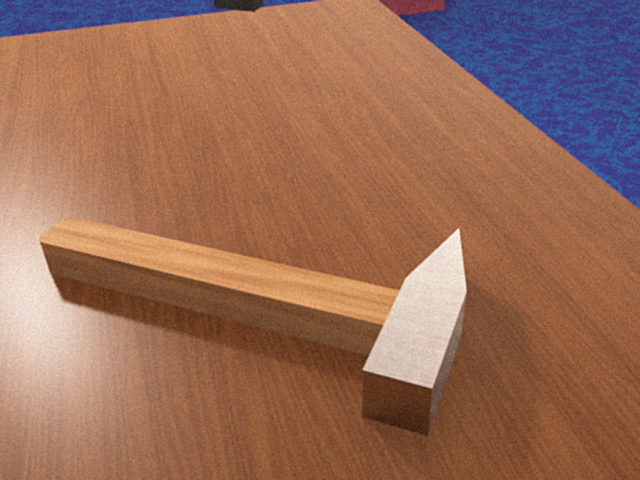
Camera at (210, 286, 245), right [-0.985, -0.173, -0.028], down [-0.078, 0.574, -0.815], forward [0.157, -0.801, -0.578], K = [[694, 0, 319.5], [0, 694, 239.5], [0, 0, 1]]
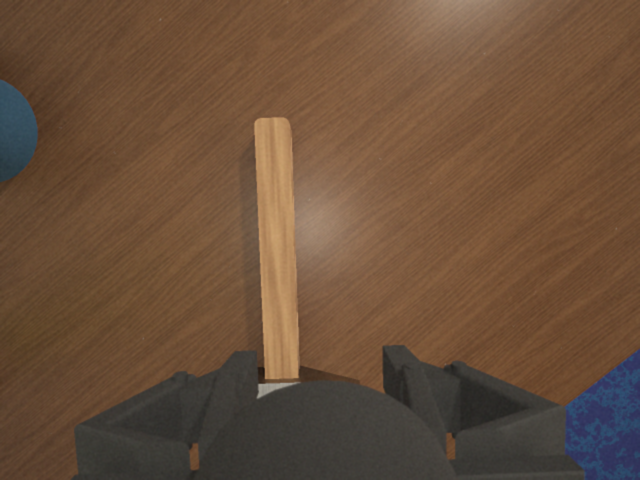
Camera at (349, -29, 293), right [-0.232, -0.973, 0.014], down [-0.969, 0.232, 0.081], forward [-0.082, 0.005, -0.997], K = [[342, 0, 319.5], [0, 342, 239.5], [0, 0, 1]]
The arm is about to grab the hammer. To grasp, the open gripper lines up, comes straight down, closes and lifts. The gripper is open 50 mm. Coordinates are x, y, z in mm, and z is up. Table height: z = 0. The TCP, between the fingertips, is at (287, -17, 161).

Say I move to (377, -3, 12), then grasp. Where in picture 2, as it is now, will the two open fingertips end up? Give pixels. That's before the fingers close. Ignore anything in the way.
(244, 186) and (306, 184)

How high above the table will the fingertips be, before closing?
12 mm

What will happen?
It swings in the fingers, since they grip too far from its center of mass.

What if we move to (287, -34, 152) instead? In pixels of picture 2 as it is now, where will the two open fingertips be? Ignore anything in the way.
(301, 353) and (418, 348)

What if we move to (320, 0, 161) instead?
(195, 303) and (323, 298)

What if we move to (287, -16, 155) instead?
(257, 366) and (377, 362)
